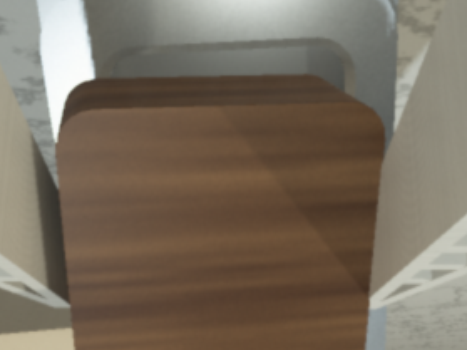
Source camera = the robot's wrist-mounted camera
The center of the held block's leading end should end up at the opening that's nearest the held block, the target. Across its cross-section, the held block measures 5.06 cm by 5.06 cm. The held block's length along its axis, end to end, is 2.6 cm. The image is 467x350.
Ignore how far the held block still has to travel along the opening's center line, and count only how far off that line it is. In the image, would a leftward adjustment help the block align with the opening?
No

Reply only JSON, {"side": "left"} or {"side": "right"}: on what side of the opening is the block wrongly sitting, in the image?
{"side": "left"}

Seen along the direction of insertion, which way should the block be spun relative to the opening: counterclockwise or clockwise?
It should be spun counterclockwise.

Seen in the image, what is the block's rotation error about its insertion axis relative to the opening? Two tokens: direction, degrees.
clockwise 4

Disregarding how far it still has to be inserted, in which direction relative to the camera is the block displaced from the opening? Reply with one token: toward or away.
away

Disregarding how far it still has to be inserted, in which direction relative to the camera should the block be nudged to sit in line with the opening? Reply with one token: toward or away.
toward

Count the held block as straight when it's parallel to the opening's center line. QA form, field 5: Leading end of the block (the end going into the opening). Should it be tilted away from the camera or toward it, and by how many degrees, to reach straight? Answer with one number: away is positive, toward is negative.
-2°

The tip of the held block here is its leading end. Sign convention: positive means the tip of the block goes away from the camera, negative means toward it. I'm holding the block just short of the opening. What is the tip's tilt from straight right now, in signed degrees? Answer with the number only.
2

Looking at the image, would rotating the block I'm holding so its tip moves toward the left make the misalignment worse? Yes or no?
Yes

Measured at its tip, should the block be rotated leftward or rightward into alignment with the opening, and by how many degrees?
Rightward, 11°
